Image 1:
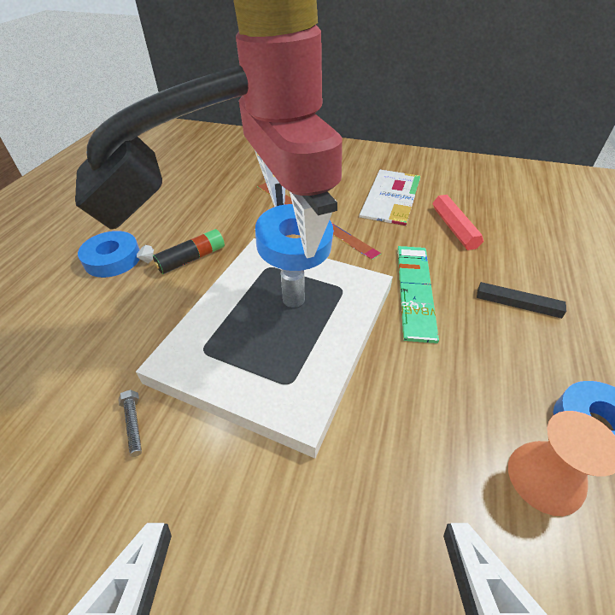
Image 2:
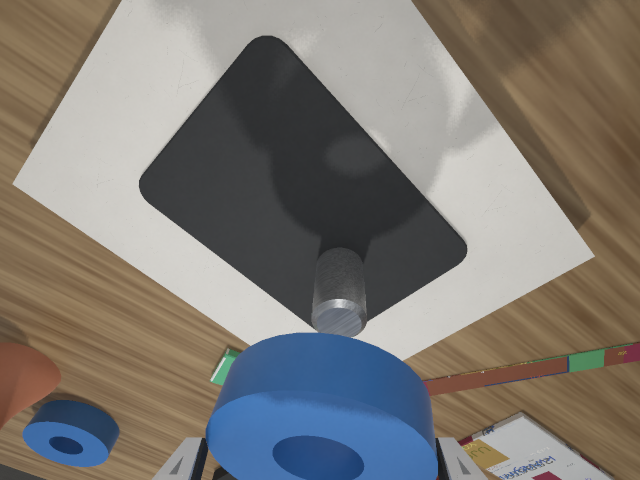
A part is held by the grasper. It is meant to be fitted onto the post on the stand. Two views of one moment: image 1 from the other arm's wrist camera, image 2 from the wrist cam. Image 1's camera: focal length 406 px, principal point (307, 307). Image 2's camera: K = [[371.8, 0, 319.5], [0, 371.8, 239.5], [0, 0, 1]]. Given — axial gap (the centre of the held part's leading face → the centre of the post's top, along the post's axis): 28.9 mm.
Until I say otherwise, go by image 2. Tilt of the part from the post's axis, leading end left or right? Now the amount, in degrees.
right, 5°
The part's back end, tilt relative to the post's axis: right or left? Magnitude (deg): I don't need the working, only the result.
left, 5°
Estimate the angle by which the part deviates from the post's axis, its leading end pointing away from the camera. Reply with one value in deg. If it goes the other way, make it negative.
-2
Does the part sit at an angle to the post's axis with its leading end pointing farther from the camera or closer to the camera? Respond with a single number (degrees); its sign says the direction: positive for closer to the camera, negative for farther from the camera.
+2
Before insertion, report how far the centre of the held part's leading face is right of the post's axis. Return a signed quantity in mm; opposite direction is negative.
-3.5
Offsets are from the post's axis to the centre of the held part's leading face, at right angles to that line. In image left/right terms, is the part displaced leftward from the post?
Yes
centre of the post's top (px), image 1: (292, 270)
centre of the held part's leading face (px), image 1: (293, 244)
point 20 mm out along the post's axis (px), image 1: (291, 251)
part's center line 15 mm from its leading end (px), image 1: (294, 228)
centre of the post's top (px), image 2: (339, 324)
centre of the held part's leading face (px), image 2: (325, 401)
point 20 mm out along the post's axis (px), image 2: (338, 373)
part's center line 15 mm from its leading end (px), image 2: (318, 457)
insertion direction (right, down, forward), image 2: [0.05, -0.54, 0.84]
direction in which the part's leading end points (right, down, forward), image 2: [0.14, -0.56, 0.82]
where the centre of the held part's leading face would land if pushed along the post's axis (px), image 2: (328, 326)
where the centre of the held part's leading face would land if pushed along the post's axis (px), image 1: (295, 273)
